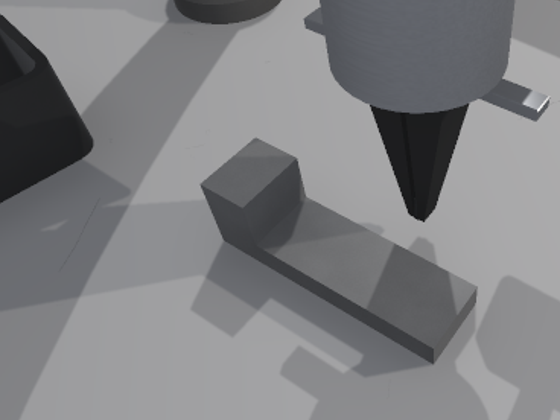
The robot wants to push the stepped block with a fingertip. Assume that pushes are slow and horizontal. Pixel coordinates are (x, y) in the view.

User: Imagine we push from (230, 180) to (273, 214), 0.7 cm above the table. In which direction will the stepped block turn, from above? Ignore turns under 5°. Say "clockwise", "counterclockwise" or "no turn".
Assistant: no turn
